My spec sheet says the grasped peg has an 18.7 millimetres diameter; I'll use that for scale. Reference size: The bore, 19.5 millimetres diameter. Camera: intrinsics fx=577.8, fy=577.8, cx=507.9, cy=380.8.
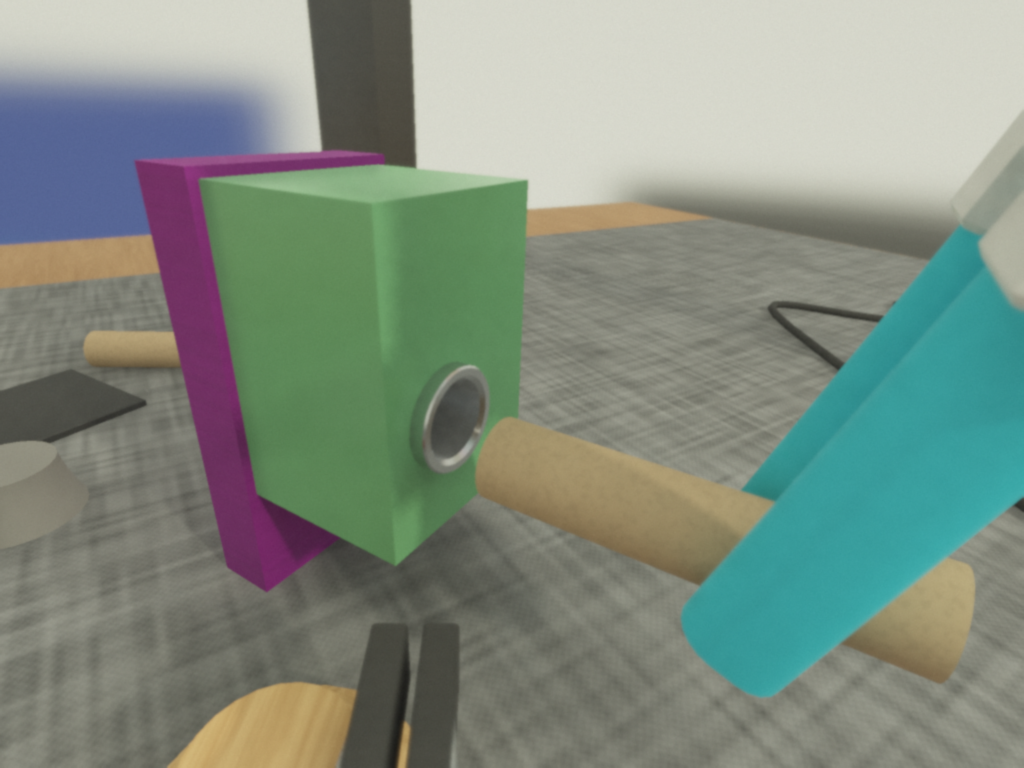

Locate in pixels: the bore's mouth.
(459, 420)

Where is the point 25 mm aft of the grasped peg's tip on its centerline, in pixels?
(604, 495)

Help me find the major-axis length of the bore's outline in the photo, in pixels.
85

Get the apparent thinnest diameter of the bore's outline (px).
43

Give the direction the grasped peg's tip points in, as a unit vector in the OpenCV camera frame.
[-0.85, -0.25, 0.46]

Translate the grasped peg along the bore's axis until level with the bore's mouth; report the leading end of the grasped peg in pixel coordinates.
(453, 440)

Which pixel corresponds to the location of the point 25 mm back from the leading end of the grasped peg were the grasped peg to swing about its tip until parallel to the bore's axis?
(604, 495)
